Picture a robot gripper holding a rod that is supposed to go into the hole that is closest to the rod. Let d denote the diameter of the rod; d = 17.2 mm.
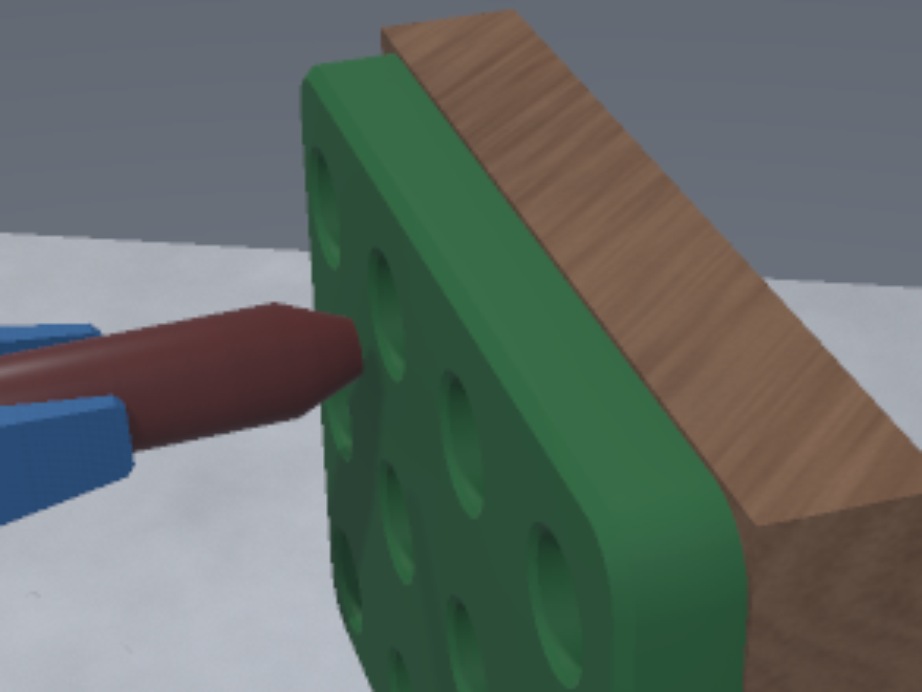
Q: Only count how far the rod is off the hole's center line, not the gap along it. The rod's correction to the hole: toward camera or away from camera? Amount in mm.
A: Toward camera, 6 mm.
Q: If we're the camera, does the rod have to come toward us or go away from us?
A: toward us
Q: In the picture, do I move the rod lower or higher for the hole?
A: Move it higher in the picture.
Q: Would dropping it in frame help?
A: No
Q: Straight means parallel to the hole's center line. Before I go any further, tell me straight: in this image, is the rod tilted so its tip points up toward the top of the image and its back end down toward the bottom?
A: Yes
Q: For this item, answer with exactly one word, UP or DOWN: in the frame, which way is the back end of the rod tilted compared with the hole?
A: DOWN
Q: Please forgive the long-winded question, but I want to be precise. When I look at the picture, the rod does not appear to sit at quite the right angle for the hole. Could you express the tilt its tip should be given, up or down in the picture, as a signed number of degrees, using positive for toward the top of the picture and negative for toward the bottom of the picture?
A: -2°
